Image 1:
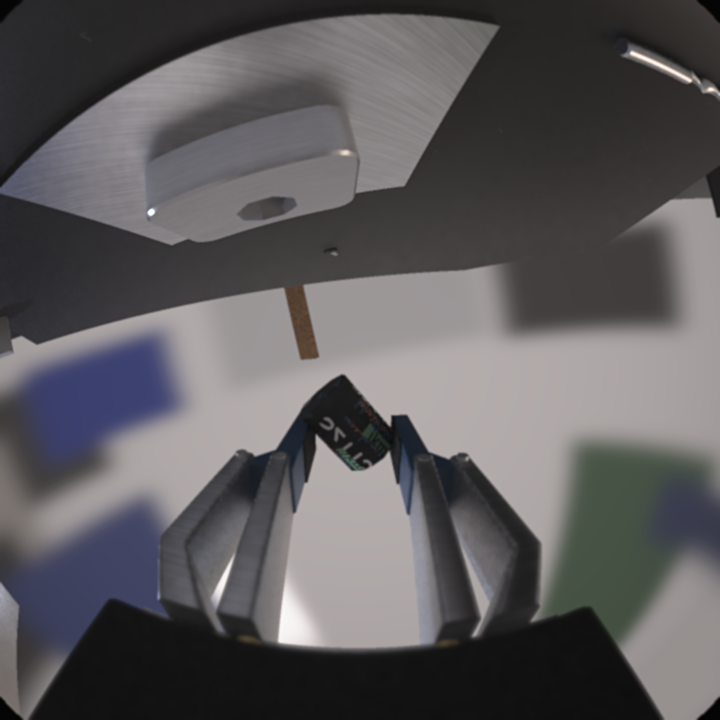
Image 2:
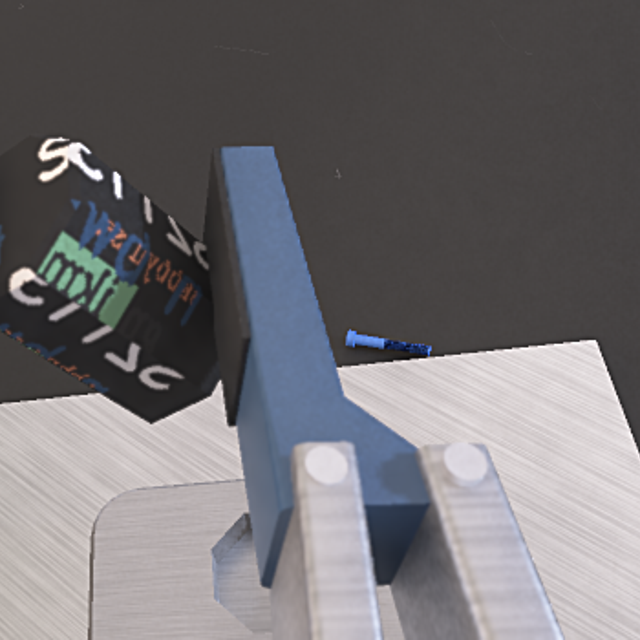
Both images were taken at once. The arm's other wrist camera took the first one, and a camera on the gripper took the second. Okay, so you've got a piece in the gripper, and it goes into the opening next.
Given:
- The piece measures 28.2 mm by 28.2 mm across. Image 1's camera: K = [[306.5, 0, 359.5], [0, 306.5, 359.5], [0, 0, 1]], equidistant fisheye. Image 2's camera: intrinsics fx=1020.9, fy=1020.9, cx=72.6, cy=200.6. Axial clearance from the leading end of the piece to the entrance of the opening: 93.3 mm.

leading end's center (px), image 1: (320, 393)
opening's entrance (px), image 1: (267, 209)
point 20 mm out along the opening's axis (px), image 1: (274, 247)
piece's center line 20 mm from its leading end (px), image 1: (347, 422)
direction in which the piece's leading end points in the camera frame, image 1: [-0.64, -0.76, -0.15]
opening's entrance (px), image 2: (274, 569)
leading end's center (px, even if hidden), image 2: (177, 340)
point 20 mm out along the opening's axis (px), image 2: (264, 530)
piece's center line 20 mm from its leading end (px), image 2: (98, 284)
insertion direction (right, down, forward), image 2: [0.25, 0.67, 0.70]
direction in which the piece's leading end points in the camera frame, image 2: [0.67, 0.51, 0.54]
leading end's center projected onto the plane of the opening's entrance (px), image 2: (247, 572)
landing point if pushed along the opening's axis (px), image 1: (279, 205)

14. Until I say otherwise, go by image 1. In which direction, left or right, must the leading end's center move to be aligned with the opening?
left

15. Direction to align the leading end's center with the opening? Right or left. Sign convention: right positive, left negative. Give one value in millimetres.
-6

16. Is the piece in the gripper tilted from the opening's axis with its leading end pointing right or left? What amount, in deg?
27° left

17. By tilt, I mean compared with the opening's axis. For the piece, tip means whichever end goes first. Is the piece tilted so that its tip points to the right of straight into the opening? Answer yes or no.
no
